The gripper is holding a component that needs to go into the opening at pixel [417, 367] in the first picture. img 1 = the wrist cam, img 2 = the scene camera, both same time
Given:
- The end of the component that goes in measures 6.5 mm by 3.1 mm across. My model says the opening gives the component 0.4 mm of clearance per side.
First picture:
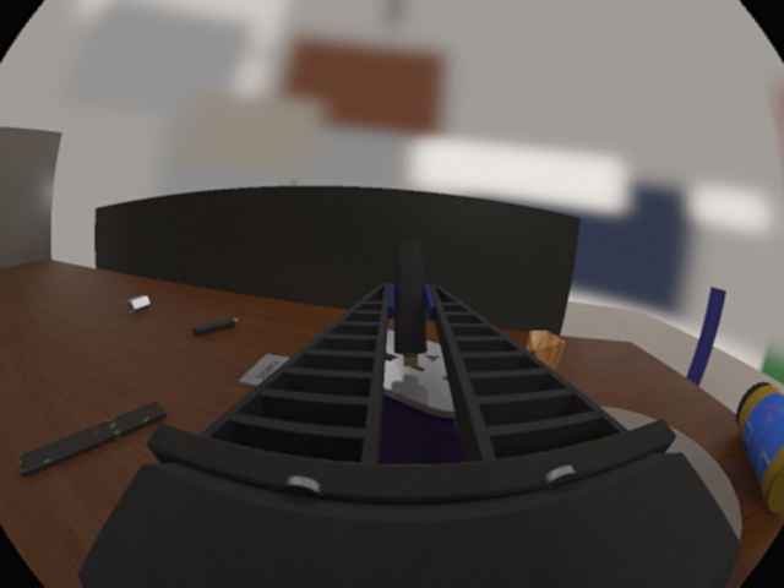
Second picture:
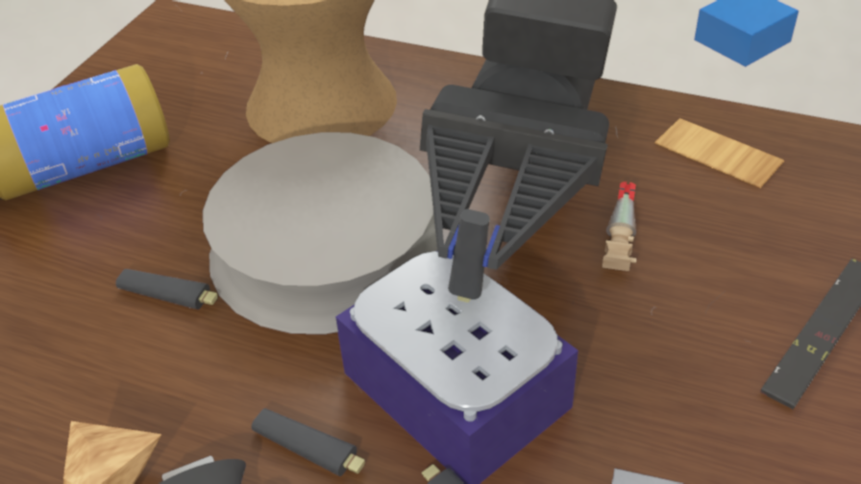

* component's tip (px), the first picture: [410, 365]
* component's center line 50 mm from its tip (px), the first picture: [408, 252]
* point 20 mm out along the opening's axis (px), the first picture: [423, 327]
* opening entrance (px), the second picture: [453, 309]
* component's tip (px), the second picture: [463, 298]
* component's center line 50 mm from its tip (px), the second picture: [474, 224]
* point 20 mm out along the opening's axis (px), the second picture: [451, 277]
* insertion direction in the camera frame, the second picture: [0.04, 0.72, 0.69]
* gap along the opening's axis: 3.2 mm
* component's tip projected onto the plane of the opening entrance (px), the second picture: [463, 303]
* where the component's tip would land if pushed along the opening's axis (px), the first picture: [409, 371]
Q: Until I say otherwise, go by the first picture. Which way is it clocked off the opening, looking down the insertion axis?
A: Counterclockwise
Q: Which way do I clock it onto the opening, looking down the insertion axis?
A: Clockwise
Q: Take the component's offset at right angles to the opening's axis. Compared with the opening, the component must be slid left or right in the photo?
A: Right
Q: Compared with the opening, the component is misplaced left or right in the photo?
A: Left
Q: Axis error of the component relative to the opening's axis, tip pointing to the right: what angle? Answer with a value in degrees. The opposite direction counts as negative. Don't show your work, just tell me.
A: 8
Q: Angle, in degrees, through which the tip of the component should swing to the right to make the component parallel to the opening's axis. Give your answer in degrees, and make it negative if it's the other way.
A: -8
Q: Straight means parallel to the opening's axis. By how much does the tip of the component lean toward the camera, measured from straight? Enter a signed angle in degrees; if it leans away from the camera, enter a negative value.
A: 4°
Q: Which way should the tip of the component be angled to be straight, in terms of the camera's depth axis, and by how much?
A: Away from the camera, 4°
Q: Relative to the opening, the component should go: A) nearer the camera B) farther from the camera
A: B
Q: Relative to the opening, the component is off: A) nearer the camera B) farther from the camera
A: A
